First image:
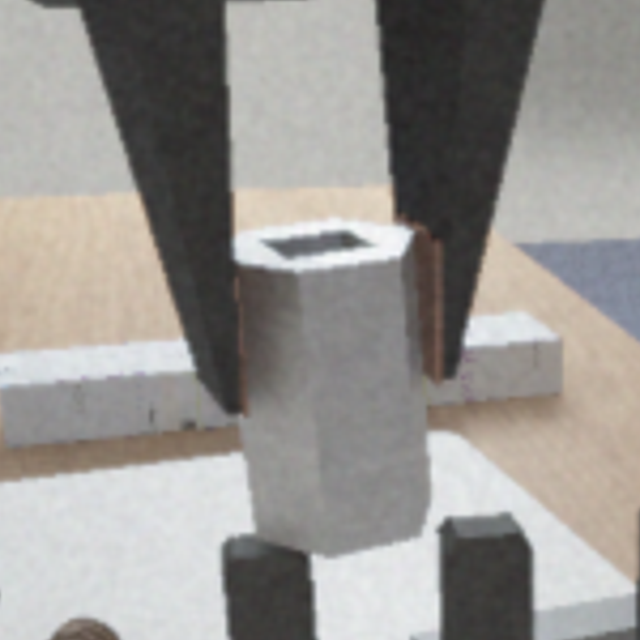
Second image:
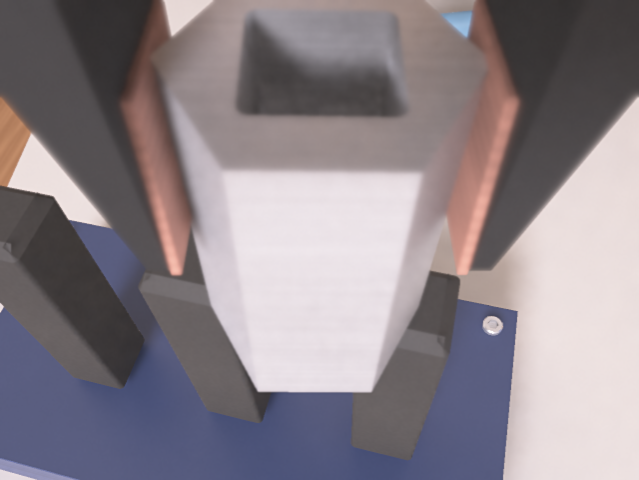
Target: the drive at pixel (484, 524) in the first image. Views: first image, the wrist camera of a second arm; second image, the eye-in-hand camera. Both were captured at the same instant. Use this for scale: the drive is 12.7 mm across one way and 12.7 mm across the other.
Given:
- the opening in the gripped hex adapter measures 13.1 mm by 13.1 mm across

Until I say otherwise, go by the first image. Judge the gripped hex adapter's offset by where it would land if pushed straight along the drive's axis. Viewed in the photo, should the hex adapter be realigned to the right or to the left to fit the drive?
Right

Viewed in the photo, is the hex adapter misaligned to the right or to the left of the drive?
Left

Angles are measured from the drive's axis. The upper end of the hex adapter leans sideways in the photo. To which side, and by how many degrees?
Left, 2°

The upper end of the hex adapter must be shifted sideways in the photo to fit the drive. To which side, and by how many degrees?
Right, 2°

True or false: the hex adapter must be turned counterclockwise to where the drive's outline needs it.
False

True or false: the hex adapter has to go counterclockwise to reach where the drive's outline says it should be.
False.

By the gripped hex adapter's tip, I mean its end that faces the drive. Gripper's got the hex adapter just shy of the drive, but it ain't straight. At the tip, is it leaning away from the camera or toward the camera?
Away
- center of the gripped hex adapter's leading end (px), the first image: [346, 519]
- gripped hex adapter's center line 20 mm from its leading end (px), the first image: [333, 389]
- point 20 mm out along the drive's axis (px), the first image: [481, 393]
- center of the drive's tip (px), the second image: [190, 254]
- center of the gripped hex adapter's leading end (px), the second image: [315, 306]
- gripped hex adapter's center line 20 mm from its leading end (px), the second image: [317, 215]
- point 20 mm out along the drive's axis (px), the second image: [155, 163]
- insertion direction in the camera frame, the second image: [0.03, 0.55, 0.84]
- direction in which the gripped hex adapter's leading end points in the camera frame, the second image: [-0.02, 0.58, 0.82]
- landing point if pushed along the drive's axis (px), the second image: [315, 309]
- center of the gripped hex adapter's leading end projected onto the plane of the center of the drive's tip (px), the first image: [347, 525]

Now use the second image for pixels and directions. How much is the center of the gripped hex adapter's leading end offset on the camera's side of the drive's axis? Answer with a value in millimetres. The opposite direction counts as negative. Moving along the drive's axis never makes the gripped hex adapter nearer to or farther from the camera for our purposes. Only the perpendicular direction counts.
13.6

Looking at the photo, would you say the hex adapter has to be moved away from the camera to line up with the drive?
Yes
